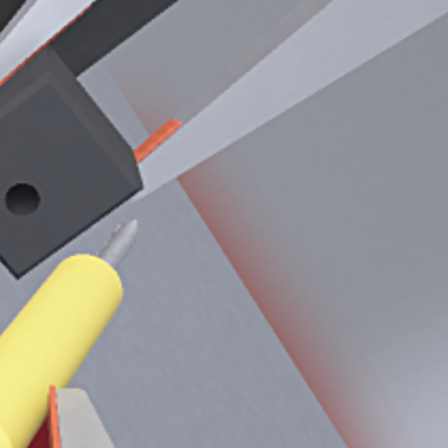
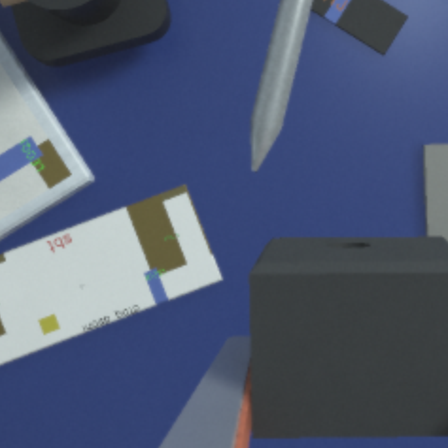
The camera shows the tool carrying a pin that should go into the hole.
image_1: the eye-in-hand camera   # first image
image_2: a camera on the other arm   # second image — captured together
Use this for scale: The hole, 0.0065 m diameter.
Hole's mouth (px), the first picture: (22, 199)
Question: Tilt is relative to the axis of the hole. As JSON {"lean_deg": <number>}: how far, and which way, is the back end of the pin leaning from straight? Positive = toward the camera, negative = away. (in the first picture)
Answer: {"lean_deg": 5}
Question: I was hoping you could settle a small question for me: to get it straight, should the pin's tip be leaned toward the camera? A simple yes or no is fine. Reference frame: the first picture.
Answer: Yes
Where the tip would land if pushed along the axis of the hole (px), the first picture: (129, 197)
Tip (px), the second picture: (254, 171)
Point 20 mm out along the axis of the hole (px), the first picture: (24, 243)
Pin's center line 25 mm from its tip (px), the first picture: (95, 276)
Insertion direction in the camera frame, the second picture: [0.01, 0.99, 0.13]
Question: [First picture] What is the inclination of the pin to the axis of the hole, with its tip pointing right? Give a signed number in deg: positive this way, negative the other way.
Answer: 20
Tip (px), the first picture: (136, 221)
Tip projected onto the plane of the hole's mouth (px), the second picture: (255, 260)
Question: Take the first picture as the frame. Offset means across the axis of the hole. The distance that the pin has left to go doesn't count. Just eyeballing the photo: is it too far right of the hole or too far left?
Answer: It's too far right.
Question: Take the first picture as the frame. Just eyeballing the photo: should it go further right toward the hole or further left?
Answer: It should go further left.
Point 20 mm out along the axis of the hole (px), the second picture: (347, 105)
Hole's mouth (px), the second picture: (348, 245)
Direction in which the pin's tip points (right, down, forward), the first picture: [0.37, -0.40, 0.84]
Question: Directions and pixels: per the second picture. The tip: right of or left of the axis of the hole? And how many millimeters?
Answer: Left, 12.6 mm
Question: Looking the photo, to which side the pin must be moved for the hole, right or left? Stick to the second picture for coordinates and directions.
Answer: Right
